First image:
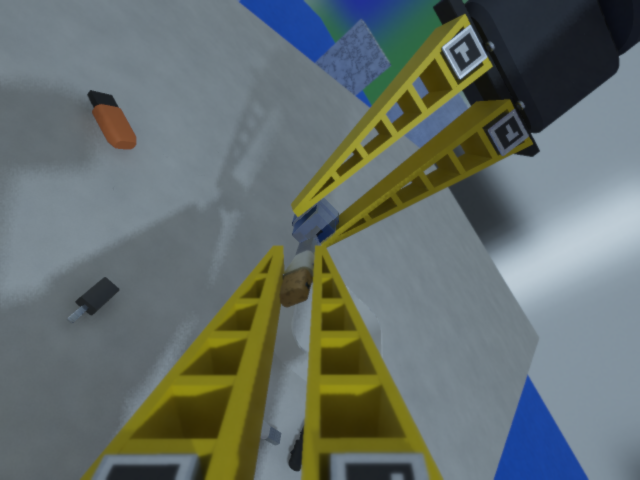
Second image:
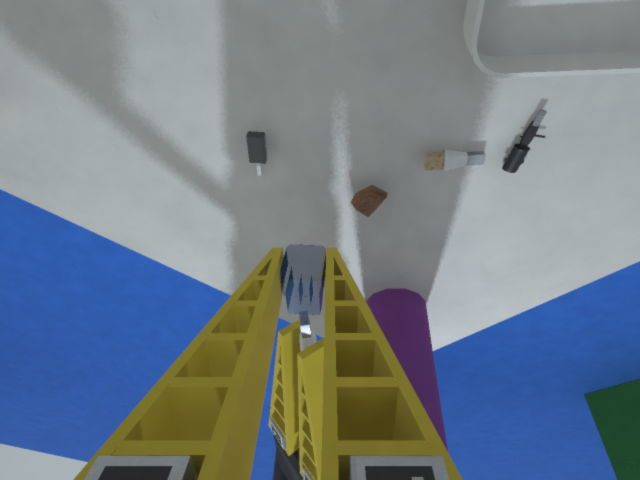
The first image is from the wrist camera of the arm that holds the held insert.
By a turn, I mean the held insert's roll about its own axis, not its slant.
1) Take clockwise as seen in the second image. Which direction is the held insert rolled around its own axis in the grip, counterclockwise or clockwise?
Clockwise

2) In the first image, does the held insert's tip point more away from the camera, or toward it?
Away
